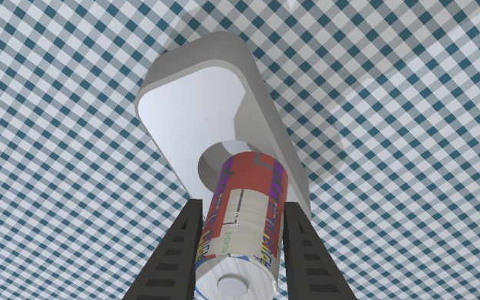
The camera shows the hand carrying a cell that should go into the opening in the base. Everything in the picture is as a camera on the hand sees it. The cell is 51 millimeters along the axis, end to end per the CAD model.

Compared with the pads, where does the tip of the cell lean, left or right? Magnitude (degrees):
7 degrees right

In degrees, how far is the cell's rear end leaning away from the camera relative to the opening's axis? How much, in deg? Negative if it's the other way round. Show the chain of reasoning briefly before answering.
If it were straight, the cell would be seen about 38° from end-on
It's seen about 39° from end-on
Its rear end leans 39 - 38 = 1° away from the camera, so its tip points towards the camera
Answer: 1

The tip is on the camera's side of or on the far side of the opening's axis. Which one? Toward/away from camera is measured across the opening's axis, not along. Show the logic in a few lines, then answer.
Tip at (253, 179), opening at (233, 170)
Gap along the axis ≈ 2.8 mm
Pushed straight in, it lands at (254, 174)
Its miss has a component of 2.0 px away from the camera
Scale that way ≈ 2.1 px/mm
Offset = 2.0 / 2.1 = 1.0 mm
Answer: far side

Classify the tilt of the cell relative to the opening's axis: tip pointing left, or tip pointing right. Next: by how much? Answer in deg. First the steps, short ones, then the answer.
Tip at (253, 179)
50 mm back along its center line: (232, 284)
If it were straight, that would be at (248, 283)
The difference has a component of 15.3 px left
At about 3.41 px/mm, that's 15.3 / 3.41 = 4.5 mm
Its rear end leans asin(4.5 / 50) = 5° that way, so its tip points right
Answer: 5 degrees right
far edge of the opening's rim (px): (232, 198)
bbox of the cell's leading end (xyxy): [220, 150, 288, 205]
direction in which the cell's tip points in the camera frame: [0.16, -0.62, 0.77]
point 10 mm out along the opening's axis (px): (232, 187)
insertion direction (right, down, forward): [0.07, -0.62, 0.79]
